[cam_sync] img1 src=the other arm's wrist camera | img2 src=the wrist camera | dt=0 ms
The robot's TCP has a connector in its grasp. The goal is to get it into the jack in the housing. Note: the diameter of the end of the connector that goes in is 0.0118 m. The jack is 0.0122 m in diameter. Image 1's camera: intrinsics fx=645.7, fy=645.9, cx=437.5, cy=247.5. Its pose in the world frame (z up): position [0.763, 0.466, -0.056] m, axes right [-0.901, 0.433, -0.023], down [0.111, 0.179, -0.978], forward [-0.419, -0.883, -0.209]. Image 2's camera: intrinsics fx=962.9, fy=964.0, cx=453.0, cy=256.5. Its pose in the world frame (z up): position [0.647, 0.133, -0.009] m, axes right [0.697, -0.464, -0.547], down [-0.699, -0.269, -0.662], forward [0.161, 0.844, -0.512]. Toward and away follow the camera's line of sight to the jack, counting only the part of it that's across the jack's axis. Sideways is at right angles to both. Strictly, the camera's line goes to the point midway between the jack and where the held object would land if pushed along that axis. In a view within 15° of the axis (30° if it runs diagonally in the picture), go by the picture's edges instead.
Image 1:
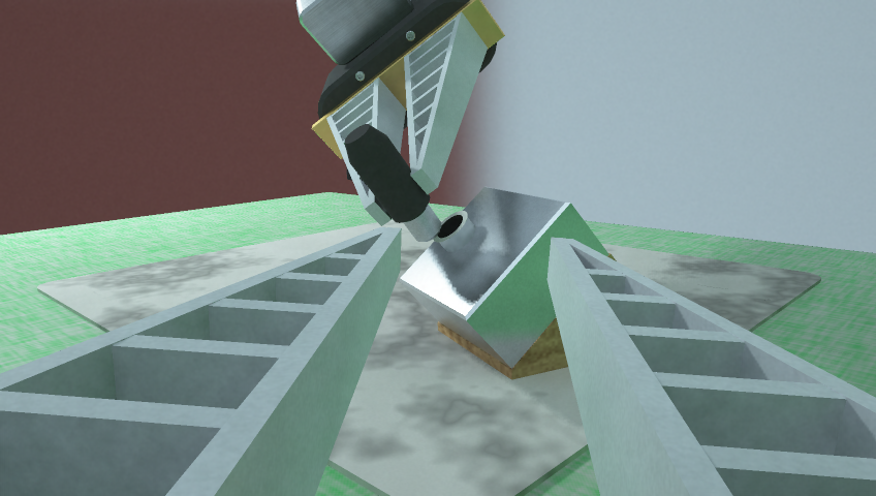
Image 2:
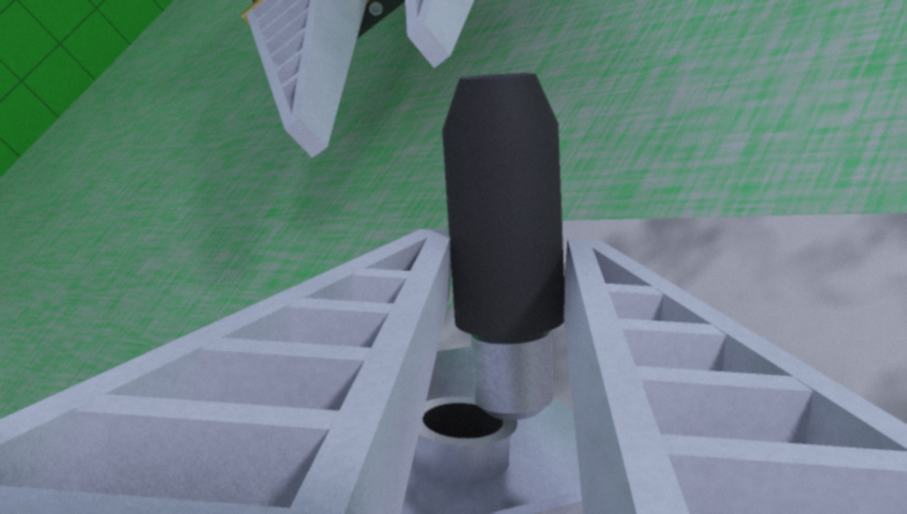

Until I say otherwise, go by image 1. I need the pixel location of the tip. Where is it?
(430, 234)
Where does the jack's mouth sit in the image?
(450, 226)
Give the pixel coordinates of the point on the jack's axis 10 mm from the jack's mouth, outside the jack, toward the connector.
(434, 208)
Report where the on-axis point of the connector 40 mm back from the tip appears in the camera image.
(371, 154)
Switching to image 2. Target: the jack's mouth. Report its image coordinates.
(462, 420)
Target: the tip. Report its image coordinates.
(514, 409)
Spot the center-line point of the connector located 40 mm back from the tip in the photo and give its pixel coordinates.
(500, 142)
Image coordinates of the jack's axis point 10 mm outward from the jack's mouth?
(465, 358)
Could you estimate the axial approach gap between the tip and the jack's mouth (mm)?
2.1 mm
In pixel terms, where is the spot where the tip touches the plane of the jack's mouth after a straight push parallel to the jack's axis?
(513, 421)
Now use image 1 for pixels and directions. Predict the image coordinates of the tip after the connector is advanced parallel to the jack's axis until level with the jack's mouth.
(434, 237)
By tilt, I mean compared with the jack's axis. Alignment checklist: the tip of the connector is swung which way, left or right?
left
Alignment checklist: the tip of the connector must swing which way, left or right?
right
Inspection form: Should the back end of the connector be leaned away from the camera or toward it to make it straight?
The back end should be leaned 4° away from the camera.
